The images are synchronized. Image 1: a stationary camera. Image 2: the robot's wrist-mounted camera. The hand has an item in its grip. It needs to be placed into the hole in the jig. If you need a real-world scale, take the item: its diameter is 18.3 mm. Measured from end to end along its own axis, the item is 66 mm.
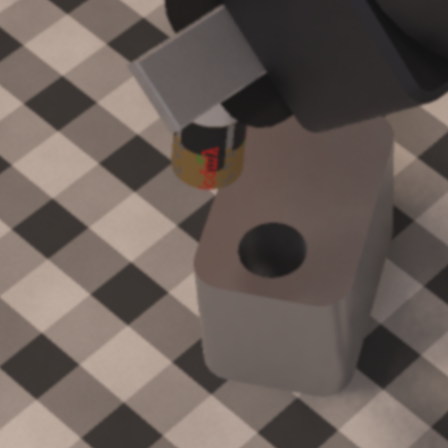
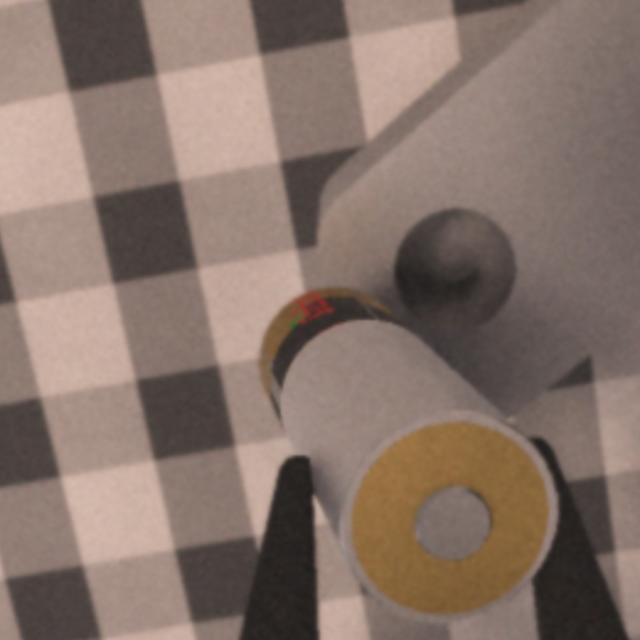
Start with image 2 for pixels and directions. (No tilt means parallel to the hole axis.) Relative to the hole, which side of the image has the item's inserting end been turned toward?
Left
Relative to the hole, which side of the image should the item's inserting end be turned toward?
Right
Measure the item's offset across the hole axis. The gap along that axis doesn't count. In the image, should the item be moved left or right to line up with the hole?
Right
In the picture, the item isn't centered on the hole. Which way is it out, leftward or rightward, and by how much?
Leftward, 19 mm
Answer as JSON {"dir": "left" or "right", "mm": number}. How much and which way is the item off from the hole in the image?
{"dir": "left", "mm": 19}
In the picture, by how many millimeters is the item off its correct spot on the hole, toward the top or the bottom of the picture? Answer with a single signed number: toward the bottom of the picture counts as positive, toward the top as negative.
+2 mm
